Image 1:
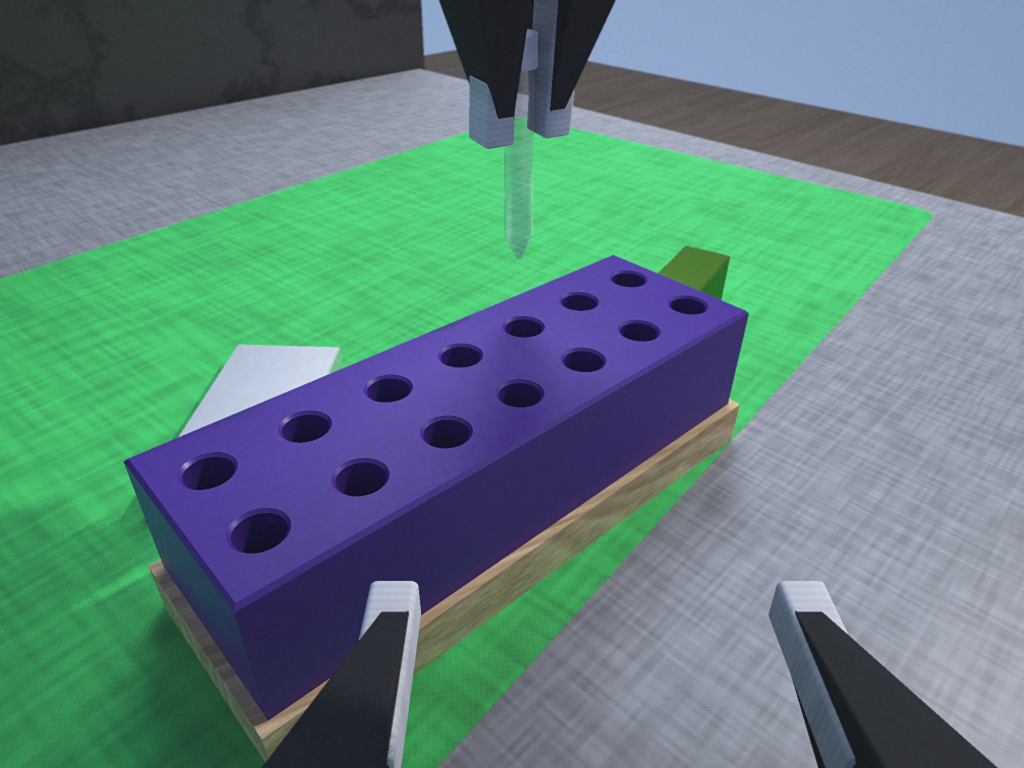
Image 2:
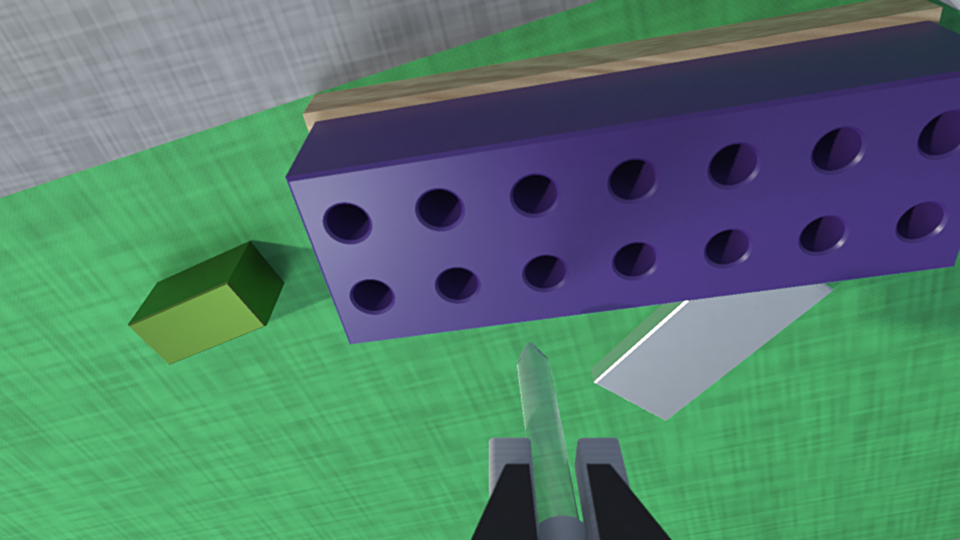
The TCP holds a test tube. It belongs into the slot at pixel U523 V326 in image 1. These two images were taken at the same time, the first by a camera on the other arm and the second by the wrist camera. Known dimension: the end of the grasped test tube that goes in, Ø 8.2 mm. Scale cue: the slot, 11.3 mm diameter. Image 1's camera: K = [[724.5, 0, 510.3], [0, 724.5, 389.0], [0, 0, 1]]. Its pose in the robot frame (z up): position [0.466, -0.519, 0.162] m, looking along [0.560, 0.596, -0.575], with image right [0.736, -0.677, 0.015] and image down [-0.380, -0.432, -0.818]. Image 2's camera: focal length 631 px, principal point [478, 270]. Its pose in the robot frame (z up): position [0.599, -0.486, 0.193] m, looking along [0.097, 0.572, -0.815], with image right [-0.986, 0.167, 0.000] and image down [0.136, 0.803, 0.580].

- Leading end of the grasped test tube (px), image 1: [518, 257]
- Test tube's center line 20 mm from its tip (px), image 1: [518, 193]
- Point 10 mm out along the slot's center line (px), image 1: [524, 296]
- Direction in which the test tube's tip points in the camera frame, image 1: [0.01, 0.80, 0.60]
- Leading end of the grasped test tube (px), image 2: [530, 345]
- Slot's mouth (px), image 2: [545, 273]
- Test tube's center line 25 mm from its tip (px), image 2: [541, 417]
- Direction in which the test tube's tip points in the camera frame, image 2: [-0.04, -0.56, 0.83]
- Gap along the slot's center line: 17.2 mm
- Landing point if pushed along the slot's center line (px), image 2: [526, 304]
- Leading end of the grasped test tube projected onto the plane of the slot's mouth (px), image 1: [517, 307]
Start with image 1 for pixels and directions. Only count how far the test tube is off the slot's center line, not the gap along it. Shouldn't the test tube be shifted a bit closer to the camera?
Yes
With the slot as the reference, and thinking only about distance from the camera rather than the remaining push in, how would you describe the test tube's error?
Further from the camera than the target
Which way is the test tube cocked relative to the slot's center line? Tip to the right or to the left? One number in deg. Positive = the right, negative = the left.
1
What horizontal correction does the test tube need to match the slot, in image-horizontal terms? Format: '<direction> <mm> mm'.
right 2.1 mm
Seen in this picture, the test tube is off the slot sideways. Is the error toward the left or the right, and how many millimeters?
Toward the left, 2.1 mm
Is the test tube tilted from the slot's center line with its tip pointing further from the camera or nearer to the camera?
Further
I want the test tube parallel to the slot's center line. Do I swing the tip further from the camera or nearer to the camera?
Nearer
